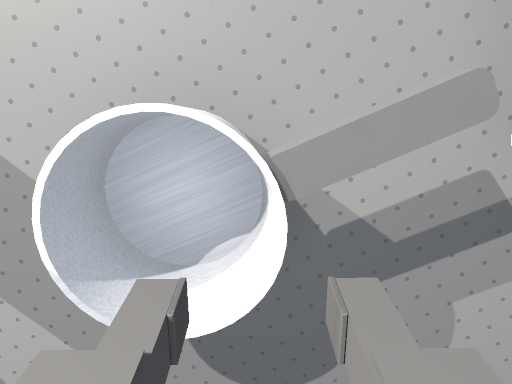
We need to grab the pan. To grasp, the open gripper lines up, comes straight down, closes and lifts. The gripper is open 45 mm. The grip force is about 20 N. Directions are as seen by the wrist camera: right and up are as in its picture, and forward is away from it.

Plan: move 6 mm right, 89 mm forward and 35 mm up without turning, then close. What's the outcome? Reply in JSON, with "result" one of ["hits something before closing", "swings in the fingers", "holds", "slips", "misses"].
{"result": "holds"}

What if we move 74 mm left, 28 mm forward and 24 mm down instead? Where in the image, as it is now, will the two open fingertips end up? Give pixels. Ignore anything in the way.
(14, 339) and (127, 339)

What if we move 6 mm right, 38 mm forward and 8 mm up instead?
(218, 255) and (324, 254)
